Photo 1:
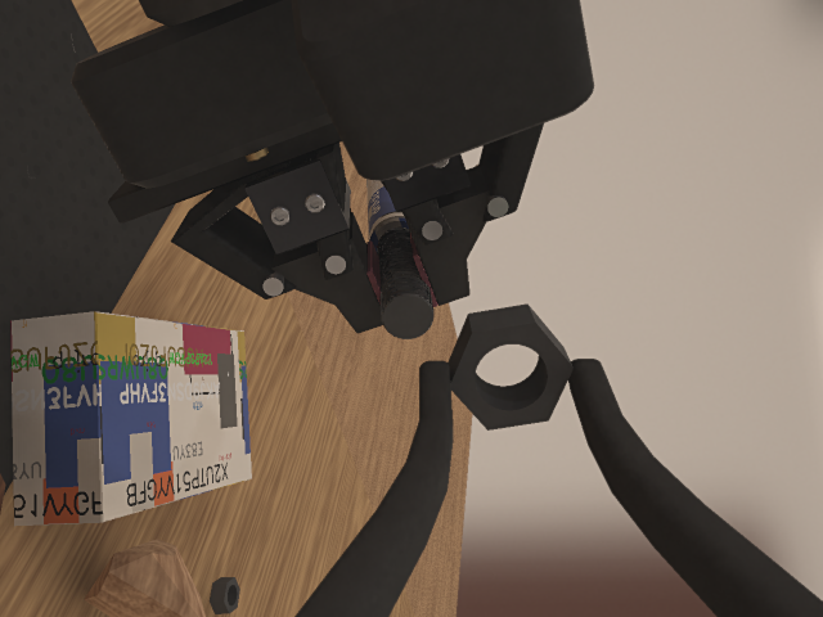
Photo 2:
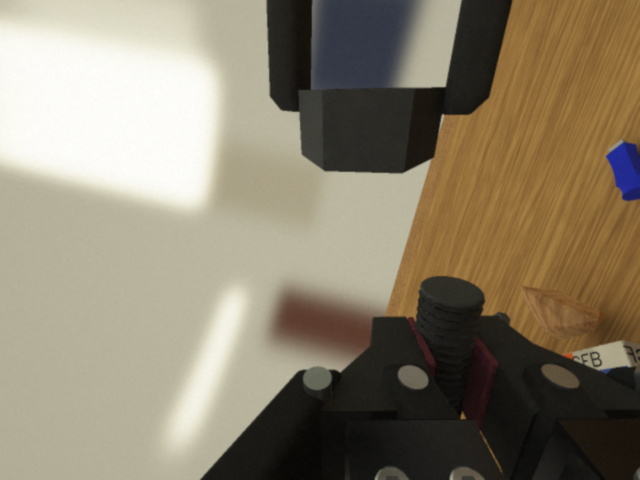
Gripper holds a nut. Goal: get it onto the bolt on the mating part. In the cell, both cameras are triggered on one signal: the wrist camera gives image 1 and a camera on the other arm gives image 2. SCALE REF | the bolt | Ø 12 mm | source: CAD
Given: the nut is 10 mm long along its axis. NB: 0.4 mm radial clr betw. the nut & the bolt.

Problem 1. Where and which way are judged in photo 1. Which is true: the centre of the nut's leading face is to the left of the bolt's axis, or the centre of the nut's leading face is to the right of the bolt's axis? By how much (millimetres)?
17.6 mm right

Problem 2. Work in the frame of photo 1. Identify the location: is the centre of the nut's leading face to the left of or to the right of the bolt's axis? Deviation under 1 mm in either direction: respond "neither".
Right

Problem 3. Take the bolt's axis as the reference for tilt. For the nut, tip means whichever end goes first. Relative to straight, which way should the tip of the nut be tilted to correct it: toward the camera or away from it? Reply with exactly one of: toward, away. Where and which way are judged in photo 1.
toward

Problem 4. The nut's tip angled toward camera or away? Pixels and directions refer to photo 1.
away

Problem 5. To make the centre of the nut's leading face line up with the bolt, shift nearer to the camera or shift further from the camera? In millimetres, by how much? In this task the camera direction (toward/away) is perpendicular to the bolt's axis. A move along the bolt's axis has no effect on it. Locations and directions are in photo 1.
1.9 mm further
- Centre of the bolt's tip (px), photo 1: (407, 317)
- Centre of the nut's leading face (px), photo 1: (504, 355)
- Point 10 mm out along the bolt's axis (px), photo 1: (410, 341)
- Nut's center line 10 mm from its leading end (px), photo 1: (511, 377)
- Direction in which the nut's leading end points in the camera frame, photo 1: [0.00, -0.33, 0.94]
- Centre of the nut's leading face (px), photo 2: (365, 157)
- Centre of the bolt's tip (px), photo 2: (451, 288)
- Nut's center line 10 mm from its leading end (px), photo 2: (369, 90)
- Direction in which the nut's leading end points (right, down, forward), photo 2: [0.02, 0.87, 0.49]
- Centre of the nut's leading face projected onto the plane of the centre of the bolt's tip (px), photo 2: (361, 288)
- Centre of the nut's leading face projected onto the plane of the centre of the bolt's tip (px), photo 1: (485, 293)
